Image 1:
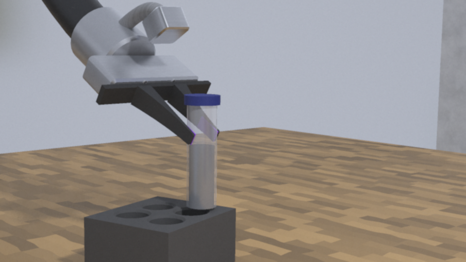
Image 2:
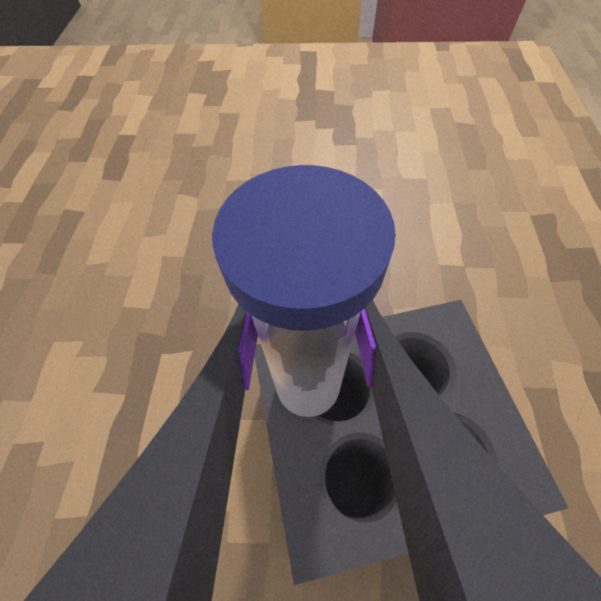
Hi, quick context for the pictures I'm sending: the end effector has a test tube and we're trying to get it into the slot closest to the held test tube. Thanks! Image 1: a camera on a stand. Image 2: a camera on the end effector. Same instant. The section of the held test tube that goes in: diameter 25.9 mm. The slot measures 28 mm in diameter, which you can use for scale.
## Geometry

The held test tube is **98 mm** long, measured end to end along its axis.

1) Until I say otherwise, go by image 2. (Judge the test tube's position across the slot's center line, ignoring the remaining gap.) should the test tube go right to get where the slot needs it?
yes
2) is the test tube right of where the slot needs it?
no
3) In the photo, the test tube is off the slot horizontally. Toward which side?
The left side
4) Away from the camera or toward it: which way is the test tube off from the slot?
toward
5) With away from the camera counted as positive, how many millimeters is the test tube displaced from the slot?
-1.6 mm
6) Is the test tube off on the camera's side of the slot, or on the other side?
the camera's side
